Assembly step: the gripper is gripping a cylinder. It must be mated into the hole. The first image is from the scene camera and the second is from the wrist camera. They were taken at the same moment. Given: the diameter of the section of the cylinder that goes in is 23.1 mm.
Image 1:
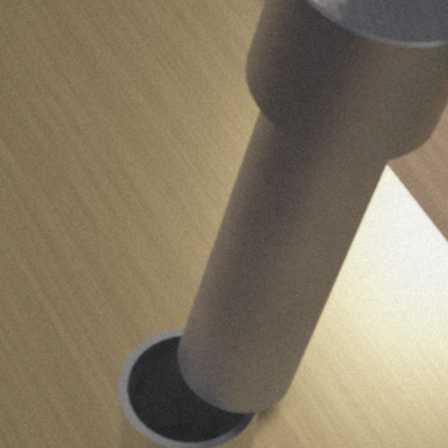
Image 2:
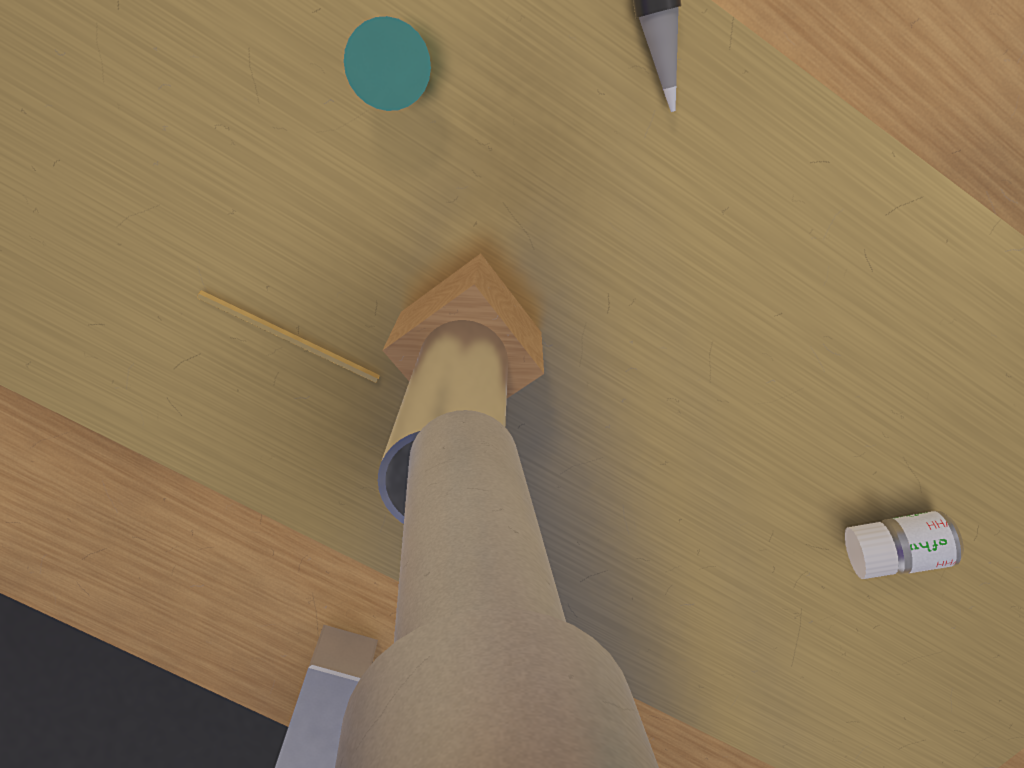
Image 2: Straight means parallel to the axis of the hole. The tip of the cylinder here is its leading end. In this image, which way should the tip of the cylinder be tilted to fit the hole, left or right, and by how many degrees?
Right, 5 degrees
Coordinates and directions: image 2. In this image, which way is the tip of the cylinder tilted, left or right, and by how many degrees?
Left, 5 degrees
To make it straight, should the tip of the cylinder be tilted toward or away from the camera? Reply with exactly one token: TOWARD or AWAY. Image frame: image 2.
TOWARD
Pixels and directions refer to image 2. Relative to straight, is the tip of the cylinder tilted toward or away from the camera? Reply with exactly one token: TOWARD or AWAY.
AWAY
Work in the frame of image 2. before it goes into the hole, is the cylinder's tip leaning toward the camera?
no
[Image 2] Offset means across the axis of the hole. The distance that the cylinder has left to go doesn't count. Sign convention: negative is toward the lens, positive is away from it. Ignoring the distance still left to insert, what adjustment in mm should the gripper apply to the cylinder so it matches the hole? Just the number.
9
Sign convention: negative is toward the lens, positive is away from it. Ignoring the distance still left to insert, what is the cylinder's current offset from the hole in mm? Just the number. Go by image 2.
-9
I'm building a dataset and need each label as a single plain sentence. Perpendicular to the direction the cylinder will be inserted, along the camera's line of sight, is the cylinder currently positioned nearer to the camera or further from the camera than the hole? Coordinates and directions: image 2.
It is positioned nearer to the camera.
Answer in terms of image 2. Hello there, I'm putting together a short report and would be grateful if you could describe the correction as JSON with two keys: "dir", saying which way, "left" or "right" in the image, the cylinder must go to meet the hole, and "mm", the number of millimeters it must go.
{"dir": "left", "mm": 4}
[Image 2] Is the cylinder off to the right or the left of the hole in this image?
The right
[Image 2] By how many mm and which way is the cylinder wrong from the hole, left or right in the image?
4 mm right
